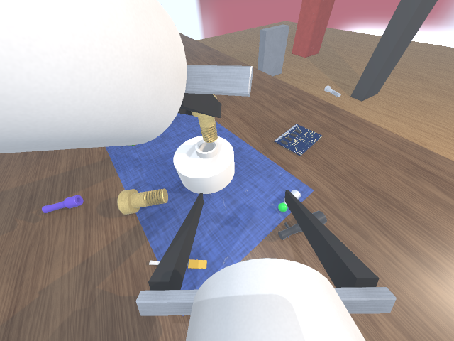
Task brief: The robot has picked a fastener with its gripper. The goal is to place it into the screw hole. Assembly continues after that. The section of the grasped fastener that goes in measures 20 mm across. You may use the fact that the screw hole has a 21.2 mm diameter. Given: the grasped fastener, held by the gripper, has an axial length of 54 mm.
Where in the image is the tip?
(210, 138)
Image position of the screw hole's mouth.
(206, 145)
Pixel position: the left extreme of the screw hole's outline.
(198, 147)
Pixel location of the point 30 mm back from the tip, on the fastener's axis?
(206, 118)
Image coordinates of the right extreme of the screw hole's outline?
(214, 144)
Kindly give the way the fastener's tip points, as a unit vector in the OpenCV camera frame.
[0.09, 0.66, 0.75]
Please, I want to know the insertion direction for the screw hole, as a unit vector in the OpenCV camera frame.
[0.07, 0.64, 0.77]
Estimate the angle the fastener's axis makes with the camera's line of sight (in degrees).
54 degrees
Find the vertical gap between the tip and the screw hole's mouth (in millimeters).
10.7 mm
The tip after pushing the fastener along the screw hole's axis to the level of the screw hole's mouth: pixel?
(211, 144)
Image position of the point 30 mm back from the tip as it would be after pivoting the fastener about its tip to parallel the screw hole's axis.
(206, 118)
